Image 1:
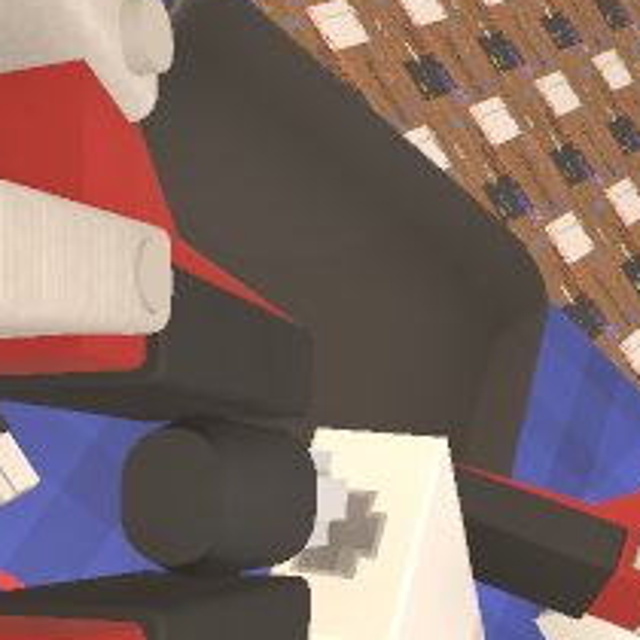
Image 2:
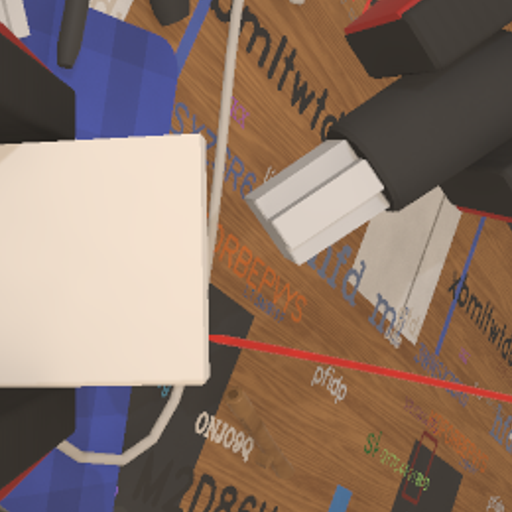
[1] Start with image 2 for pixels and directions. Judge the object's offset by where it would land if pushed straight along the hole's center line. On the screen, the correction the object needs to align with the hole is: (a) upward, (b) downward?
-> (b) downward
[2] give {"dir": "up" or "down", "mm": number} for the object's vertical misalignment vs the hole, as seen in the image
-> {"dir": "up", "mm": 2.2}
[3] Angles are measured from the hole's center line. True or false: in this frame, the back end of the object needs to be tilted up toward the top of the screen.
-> False
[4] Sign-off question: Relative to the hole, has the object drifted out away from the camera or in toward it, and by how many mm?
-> Out away from the camera, 0.7 mm
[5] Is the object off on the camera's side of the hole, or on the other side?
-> the other side
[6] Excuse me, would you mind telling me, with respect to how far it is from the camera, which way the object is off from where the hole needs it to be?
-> Too far from the camera
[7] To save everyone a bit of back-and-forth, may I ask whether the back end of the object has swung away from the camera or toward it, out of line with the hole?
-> Toward
